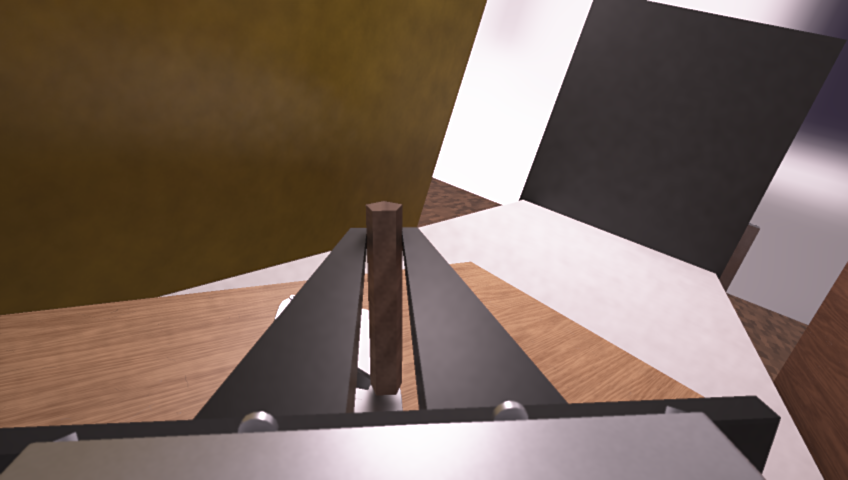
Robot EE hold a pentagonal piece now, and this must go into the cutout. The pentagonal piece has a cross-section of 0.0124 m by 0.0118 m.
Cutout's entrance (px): (356, 378)
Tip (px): (386, 386)
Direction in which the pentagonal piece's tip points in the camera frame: [-0.02, 0.94, 0.34]
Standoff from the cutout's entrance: 2.9 mm
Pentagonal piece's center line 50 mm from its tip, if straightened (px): (423, 271)
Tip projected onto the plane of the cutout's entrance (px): (384, 392)
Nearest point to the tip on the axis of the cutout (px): (358, 372)

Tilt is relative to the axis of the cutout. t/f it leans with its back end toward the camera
true

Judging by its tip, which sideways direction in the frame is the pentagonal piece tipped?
Right

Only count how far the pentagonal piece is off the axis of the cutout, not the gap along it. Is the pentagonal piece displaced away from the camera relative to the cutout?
No
